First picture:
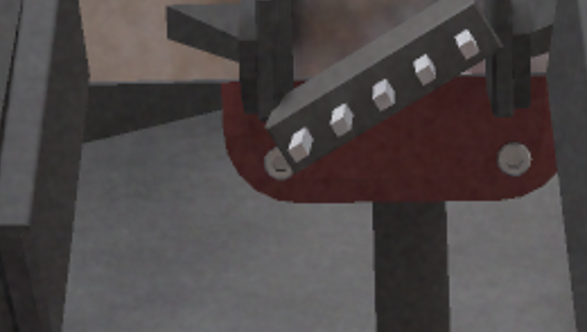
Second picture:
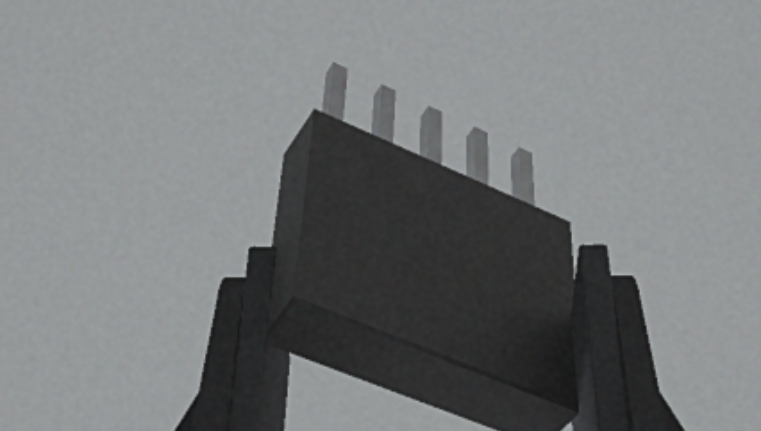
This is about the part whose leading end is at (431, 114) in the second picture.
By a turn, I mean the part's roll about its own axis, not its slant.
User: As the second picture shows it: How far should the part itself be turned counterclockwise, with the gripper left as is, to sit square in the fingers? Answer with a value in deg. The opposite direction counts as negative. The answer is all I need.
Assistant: 30
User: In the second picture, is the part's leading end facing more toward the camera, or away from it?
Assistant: Away
